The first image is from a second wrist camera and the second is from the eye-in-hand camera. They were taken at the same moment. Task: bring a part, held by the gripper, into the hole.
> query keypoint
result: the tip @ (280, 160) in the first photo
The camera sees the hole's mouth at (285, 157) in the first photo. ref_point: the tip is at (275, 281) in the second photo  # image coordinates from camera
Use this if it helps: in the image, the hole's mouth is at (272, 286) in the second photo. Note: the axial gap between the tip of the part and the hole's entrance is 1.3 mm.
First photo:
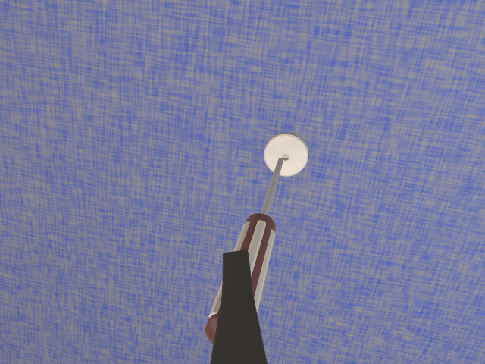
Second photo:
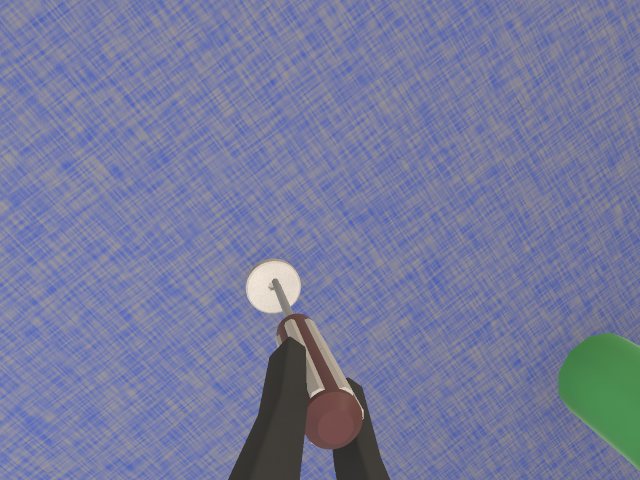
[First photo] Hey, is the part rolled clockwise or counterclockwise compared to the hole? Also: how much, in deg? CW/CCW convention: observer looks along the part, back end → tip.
Unclear from this view: probably between 34° clockwise and 0°. I'd look again from closer, or from another side.
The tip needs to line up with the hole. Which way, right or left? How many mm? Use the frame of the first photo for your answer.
3 mm right
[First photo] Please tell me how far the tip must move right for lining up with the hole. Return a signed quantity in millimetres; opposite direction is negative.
3
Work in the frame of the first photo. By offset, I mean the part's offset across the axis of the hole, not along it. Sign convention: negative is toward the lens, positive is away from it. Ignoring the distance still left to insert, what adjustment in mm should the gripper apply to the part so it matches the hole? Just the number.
-2
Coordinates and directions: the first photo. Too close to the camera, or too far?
Too far.
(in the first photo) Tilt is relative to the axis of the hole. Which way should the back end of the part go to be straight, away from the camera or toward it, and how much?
Toward the camera, 5 degrees.
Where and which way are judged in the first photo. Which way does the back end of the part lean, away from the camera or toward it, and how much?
Away from the camera, 5 degrees.
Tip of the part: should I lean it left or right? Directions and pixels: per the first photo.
Left.
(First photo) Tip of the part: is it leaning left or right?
Right.
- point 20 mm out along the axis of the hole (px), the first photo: (283, 166)
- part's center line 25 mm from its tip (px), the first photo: (276, 175)
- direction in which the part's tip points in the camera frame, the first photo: [0.20, -0.42, 0.89]
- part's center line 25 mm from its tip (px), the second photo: (279, 293)
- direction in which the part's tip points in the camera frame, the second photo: [-0.18, -0.14, 0.97]
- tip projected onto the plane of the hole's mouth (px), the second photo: (274, 280)
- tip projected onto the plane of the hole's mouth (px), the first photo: (280, 159)
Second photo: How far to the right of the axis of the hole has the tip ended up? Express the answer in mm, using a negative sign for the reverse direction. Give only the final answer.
2
